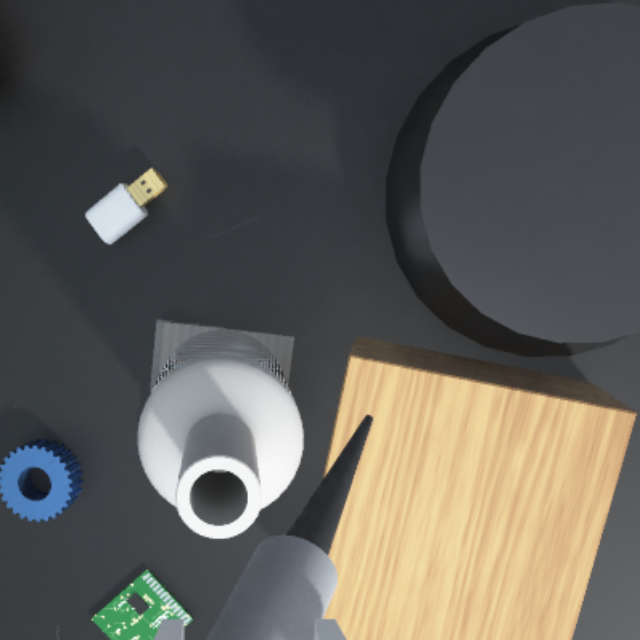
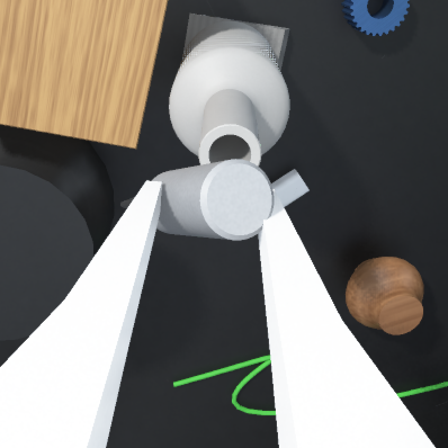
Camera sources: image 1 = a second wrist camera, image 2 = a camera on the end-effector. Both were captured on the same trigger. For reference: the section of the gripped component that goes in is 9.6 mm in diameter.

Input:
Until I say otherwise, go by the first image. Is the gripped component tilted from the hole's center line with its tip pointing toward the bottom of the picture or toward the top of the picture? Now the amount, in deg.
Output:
23 deg up
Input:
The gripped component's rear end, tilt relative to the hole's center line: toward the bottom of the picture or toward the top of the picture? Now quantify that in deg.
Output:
23 deg down
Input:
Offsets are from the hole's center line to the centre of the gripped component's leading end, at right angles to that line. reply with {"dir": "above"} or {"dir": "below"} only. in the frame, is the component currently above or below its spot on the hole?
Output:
{"dir": "above"}
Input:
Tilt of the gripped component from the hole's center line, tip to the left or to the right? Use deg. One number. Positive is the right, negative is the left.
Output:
22
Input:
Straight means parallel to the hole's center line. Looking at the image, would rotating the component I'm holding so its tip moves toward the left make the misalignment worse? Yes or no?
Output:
No
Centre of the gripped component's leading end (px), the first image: (368, 418)
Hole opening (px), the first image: (218, 497)
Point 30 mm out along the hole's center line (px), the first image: (217, 540)
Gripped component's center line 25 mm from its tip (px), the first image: (335, 486)
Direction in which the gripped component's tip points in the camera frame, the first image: [0.38, -0.56, 0.74]
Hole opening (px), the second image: (229, 154)
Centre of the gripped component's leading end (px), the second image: (123, 204)
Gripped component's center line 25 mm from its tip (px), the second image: (145, 203)
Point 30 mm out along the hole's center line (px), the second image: (230, 189)
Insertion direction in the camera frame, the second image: [0.05, -0.37, 0.93]
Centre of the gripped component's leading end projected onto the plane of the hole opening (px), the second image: (123, 202)
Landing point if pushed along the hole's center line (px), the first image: (367, 417)
